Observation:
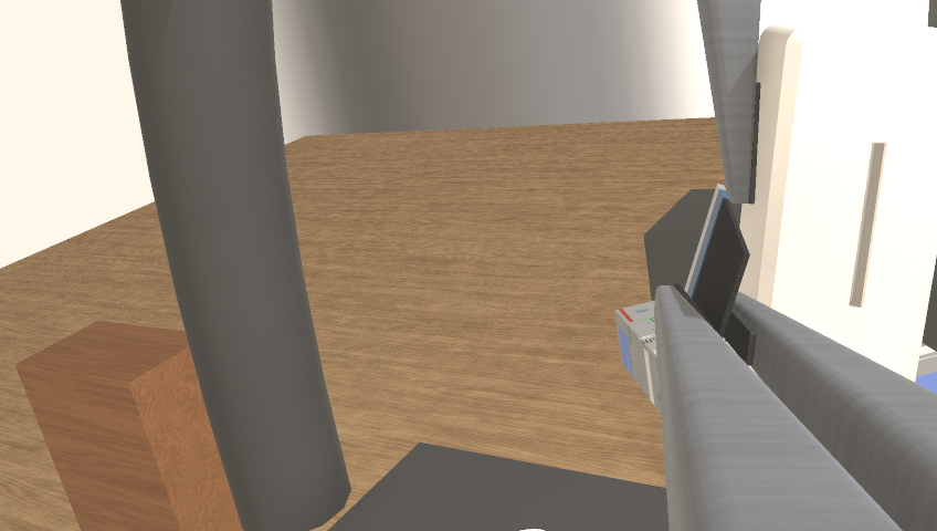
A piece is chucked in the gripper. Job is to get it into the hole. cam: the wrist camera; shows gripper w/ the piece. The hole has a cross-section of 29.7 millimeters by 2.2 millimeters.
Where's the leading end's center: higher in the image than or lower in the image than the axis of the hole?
lower
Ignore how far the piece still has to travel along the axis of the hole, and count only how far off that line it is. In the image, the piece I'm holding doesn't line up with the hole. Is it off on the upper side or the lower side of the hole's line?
lower
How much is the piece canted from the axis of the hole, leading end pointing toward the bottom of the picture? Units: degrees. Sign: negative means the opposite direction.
-1.1
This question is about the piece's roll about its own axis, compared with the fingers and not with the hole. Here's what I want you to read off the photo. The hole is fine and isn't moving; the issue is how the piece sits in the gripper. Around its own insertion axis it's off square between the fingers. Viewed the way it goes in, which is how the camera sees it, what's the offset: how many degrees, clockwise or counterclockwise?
10.0 degrees clockwise
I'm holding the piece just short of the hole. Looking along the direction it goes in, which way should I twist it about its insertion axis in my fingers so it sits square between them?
Counterclockwise
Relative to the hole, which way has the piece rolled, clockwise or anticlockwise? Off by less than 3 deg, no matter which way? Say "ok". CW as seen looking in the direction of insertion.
clockwise
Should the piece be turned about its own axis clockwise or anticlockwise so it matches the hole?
anticlockwise
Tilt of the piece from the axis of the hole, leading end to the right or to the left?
right
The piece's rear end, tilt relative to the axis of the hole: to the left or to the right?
left
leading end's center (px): (696, 261)
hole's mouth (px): (866, 228)
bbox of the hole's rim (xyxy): [849, 143, 885, 307]
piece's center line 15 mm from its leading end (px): (702, 290)
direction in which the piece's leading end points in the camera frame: [0.17, -0.31, 0.94]
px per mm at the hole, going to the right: 5.6
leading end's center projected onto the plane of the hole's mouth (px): (695, 260)
